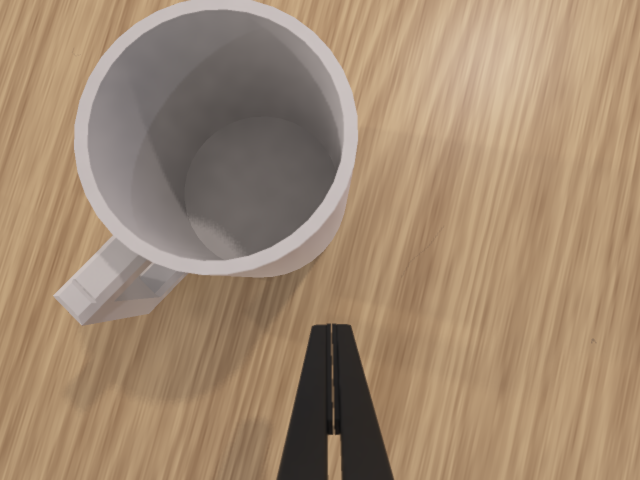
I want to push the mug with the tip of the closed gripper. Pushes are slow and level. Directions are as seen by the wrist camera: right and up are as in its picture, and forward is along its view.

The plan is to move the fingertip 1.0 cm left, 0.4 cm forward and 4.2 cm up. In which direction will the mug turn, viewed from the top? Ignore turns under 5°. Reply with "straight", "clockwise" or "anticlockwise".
anticlockwise
